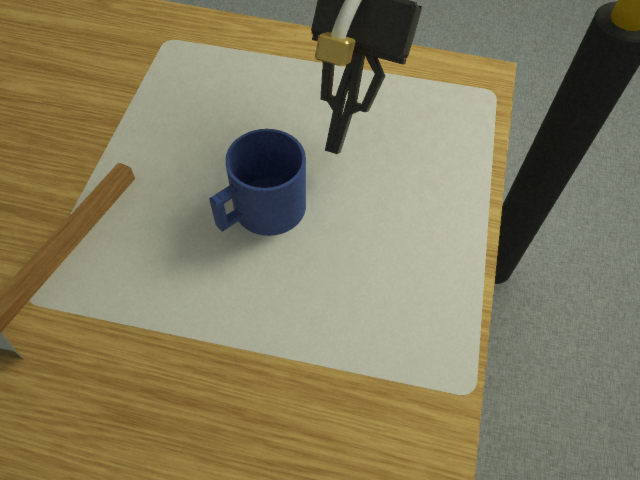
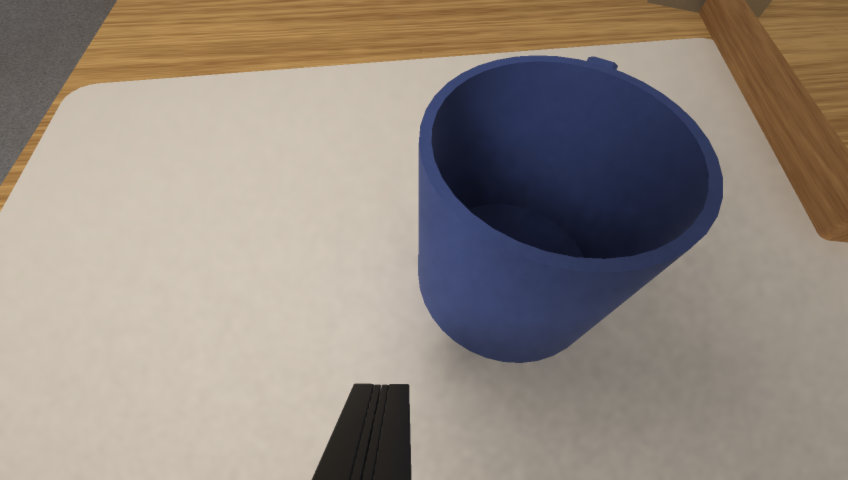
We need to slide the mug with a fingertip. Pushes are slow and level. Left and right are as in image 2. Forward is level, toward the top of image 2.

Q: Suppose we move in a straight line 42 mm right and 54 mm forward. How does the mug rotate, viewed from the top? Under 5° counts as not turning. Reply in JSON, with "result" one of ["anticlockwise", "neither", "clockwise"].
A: {"result": "neither"}
